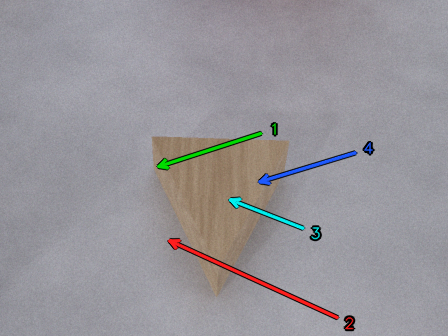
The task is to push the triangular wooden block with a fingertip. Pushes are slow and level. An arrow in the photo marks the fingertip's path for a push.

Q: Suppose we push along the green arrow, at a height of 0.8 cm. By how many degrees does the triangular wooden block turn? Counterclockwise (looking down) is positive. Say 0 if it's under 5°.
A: 18
